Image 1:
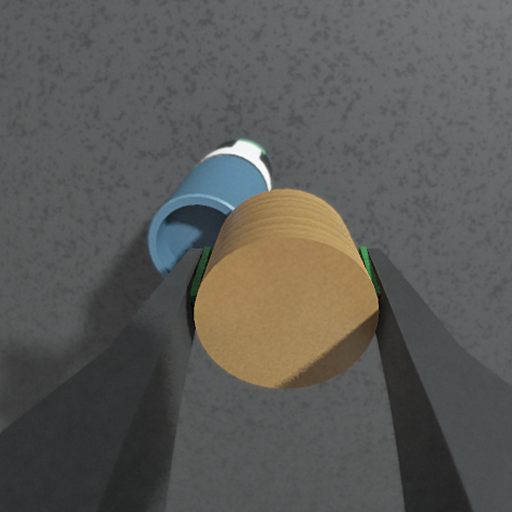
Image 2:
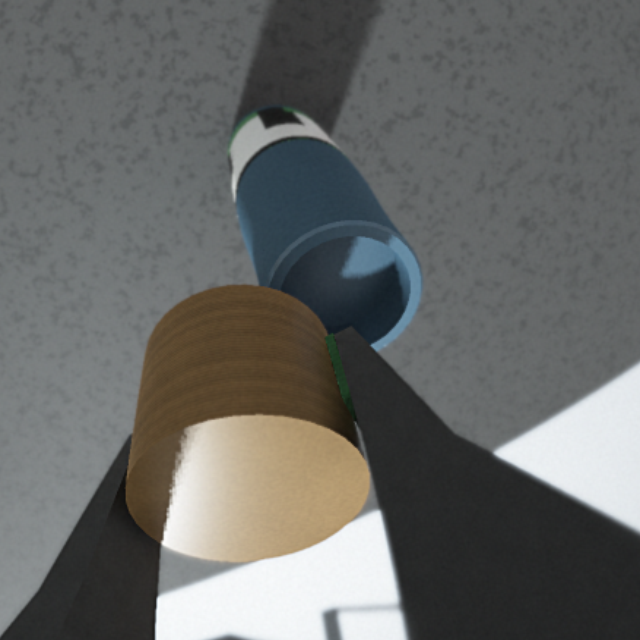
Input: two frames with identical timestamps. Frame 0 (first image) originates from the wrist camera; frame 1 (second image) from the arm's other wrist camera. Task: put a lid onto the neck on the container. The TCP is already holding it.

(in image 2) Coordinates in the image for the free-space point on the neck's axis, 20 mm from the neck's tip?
(377, 370)
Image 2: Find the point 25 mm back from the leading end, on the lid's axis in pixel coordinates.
(246, 475)
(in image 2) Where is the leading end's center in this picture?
(238, 365)
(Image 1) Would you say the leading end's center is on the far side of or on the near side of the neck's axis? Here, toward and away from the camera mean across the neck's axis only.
Near side
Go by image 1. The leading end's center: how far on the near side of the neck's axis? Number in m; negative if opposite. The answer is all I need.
0.0062
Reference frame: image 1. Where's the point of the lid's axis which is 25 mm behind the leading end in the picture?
(286, 308)
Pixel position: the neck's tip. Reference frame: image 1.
(199, 248)
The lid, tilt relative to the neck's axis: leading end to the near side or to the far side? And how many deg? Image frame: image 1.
0 degrees
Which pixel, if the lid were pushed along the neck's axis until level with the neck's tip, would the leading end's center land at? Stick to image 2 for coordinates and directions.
(237, 353)
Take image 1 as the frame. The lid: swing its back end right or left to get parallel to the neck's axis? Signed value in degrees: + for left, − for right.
1
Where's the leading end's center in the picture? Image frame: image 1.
(283, 253)
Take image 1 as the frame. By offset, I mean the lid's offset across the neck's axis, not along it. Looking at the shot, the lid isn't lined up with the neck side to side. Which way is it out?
Right
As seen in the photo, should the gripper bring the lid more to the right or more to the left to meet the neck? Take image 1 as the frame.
It should bring it more to the left.
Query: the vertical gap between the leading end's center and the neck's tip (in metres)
0.0035 m
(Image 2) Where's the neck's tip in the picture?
(346, 298)
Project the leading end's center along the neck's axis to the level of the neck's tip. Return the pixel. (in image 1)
(283, 248)
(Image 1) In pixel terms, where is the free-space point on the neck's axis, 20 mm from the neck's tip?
(180, 285)
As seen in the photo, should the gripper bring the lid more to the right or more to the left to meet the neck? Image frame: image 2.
It should bring it more to the right.
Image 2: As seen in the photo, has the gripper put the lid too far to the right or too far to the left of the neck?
It has put it too far to the left.
